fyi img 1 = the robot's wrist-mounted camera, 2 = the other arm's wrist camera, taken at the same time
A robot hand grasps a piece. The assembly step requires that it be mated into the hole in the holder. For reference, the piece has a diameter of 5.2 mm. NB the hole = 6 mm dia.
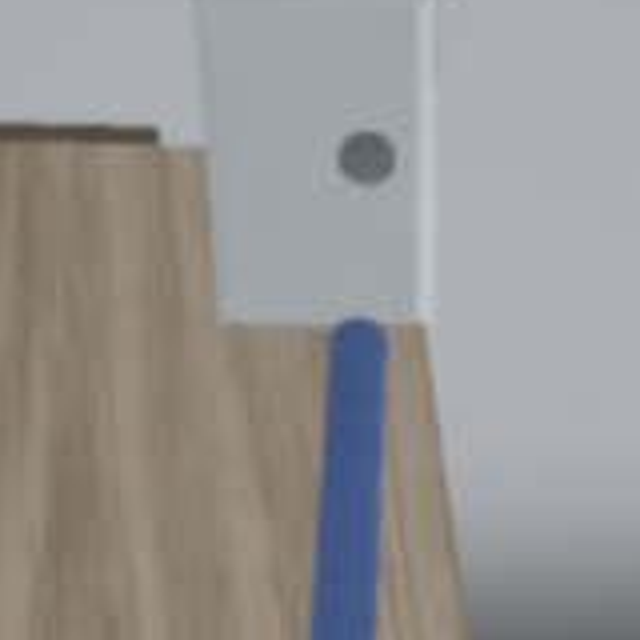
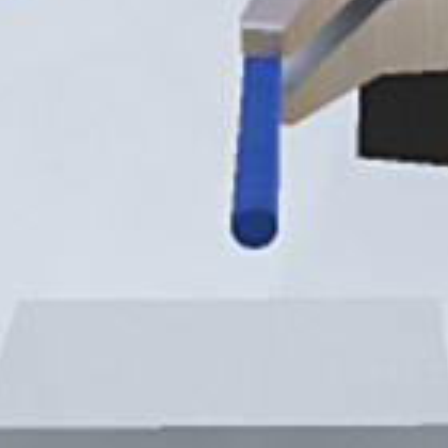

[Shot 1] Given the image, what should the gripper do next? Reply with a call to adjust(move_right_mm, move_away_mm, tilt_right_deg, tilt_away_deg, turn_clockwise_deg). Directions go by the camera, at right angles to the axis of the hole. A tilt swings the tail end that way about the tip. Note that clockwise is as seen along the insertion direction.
adjust(-0.1, -0.4, 0, 0, 0)
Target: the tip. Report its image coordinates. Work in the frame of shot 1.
(358, 339)
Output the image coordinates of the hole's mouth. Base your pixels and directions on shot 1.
(366, 158)
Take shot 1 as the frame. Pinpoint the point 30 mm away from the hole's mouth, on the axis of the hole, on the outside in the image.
(358, 336)
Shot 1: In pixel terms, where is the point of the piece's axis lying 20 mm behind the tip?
(351, 481)
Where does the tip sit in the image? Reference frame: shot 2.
(254, 228)
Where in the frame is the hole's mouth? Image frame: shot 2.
(250, 357)
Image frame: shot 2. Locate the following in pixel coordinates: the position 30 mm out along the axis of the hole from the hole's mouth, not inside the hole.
(258, 228)
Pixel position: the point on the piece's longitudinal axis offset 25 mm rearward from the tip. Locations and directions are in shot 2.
(258, 146)
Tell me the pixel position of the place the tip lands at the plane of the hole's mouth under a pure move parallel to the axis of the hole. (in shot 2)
(245, 357)
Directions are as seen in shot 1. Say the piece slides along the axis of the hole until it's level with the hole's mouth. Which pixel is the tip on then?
(367, 162)
